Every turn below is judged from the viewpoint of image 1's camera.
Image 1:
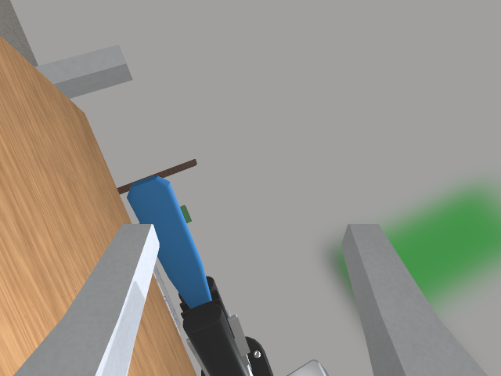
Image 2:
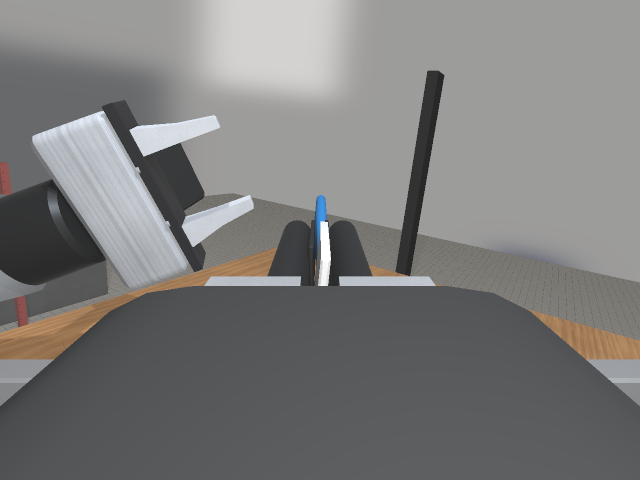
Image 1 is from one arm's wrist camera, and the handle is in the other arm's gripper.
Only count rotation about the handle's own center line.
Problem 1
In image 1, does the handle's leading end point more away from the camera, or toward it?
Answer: Toward
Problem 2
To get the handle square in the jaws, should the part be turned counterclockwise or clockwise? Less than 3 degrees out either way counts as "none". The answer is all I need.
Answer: Clockwise
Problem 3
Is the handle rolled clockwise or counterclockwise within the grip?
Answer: Counterclockwise
